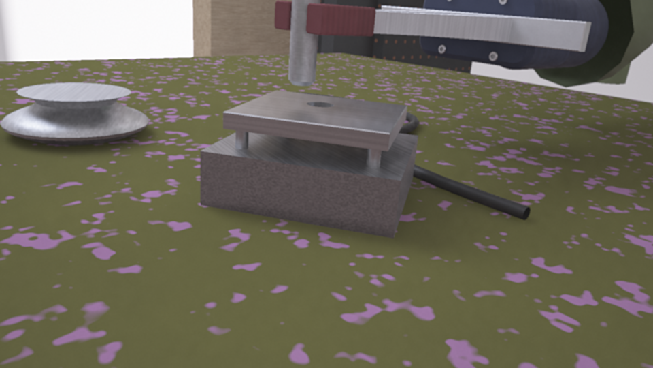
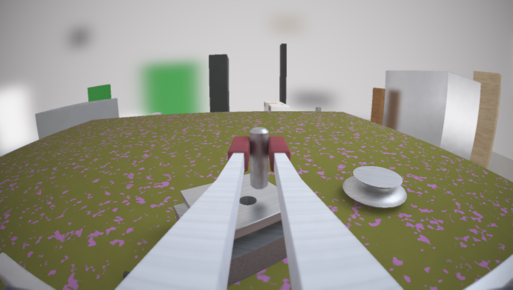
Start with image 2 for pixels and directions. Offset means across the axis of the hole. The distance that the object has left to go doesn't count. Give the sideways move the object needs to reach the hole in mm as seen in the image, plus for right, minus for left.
-7.5 mm

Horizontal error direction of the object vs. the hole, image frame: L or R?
R

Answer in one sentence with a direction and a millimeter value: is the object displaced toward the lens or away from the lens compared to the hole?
It is displaced 4.8 mm away from the lens.

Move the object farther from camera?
No
